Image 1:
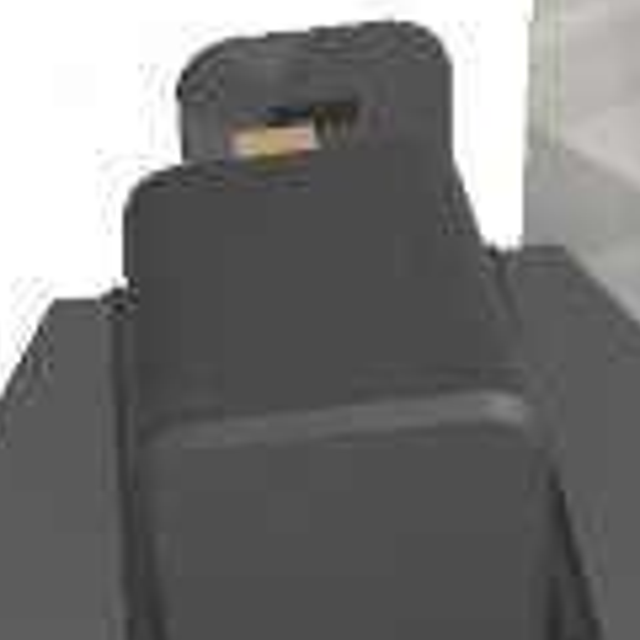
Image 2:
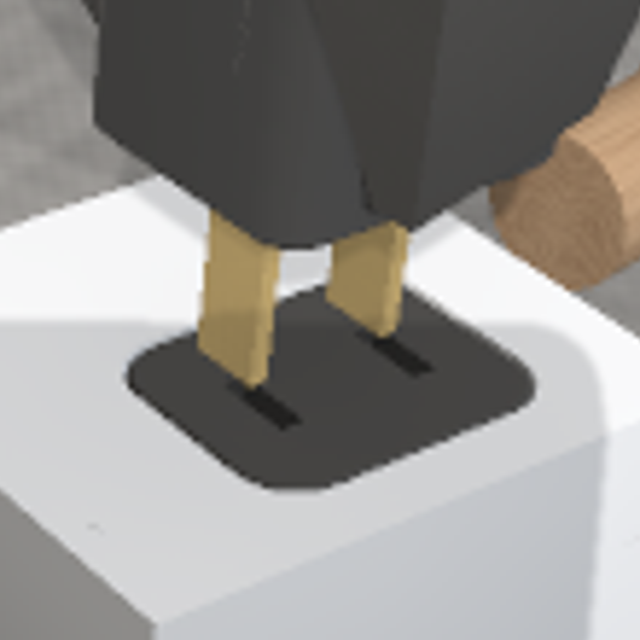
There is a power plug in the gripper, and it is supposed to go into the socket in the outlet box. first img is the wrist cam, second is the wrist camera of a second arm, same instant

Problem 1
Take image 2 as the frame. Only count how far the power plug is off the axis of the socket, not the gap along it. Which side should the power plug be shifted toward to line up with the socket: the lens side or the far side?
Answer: the lens side

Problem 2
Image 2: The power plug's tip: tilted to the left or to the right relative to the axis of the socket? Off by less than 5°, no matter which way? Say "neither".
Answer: neither
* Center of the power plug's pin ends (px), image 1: [278, 206]
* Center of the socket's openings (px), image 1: [316, 186]
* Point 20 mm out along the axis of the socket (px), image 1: [342, 315]
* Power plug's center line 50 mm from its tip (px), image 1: [346, 593]
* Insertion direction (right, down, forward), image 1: [0.02, -0.62, 0.78]
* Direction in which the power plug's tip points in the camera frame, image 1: [0.02, -0.61, 0.79]
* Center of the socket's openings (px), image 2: [329, 376]
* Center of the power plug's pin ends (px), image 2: [296, 343]
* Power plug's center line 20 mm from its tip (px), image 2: [326, 105]
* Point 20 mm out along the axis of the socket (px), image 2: [357, 140]
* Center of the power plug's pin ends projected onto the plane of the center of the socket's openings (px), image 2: [294, 359]
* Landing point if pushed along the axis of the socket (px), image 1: [277, 198]

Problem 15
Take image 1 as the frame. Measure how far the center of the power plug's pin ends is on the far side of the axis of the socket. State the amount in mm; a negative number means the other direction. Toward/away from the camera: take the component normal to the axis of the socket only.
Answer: 0.4

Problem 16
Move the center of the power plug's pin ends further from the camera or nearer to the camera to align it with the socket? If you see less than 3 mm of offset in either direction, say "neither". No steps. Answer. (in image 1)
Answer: neither
